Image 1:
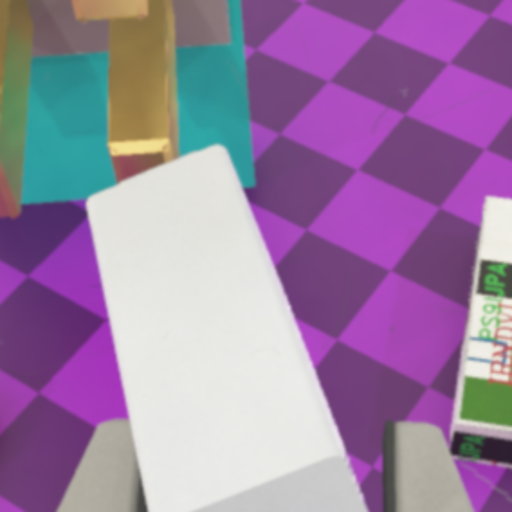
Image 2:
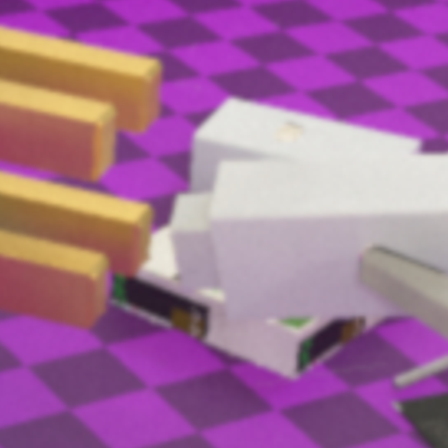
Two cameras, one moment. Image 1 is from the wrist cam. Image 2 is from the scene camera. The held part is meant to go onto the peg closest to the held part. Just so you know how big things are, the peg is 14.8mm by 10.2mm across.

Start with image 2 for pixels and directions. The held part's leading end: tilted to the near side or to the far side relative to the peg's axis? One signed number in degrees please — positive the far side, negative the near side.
-4

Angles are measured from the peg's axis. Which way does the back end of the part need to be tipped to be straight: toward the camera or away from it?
The back end needs to be tipped toward the camera.

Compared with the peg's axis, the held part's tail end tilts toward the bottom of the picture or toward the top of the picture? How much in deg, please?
up, 14°

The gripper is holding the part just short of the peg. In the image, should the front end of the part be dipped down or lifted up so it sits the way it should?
up

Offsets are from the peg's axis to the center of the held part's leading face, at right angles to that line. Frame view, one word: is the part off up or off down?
up

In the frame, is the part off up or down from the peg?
up

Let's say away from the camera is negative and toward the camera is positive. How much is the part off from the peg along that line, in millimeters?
-5.3 mm

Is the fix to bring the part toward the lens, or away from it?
Toward the lens, 5.3 mm.

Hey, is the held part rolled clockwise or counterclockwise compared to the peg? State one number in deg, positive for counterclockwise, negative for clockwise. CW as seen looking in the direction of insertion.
13

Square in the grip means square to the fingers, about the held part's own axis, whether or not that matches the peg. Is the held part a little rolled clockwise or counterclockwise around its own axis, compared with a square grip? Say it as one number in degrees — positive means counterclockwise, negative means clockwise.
16
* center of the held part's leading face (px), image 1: (180, 211)
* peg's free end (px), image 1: (145, 180)
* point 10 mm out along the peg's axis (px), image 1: (146, 224)
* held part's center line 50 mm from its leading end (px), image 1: (245, 425)
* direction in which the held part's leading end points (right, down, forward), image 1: [-0.26, -0.73, 0.63]
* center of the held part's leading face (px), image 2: (179, 242)
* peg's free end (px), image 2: (145, 242)
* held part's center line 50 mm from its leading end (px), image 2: (387, 236)
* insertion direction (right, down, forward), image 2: [-0.96, -0.22, 0.20]
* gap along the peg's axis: 6.7 mm
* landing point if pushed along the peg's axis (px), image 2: (153, 236)
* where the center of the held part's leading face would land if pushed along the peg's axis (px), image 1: (179, 182)

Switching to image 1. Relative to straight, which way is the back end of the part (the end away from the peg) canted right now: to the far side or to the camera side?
Camera side

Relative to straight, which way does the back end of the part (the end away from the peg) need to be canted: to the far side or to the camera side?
Far side
